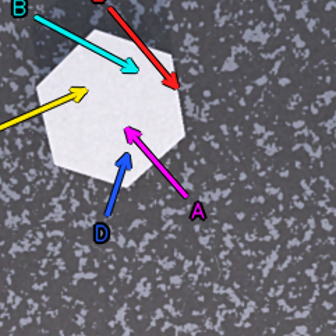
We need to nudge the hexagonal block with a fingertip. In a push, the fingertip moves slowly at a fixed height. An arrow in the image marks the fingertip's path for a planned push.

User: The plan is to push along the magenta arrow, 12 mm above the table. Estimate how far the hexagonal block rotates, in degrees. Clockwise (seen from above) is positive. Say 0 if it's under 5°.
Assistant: 0
